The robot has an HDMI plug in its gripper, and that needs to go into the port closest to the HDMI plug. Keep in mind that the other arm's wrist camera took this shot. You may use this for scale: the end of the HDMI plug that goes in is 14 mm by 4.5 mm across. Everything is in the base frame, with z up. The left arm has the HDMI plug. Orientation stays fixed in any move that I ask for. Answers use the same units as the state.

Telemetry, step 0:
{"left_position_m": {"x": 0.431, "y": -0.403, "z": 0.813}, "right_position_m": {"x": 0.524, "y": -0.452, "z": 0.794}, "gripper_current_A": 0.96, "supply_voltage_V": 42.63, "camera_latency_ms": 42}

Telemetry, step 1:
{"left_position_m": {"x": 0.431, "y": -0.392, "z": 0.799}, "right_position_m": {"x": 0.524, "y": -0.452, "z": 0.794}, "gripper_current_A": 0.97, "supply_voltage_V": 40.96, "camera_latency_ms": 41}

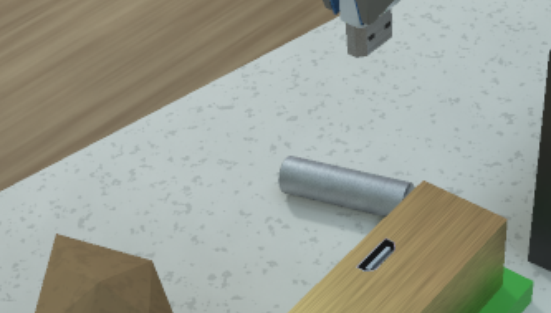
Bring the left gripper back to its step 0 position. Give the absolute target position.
{"x": 0.431, "y": -0.403, "z": 0.813}
